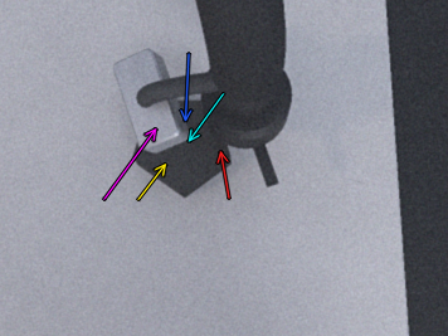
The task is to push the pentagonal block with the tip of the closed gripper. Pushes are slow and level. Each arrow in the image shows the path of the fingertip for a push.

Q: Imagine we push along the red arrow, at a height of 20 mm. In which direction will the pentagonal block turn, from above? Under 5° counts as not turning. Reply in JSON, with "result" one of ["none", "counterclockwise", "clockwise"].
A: {"result": "counterclockwise"}
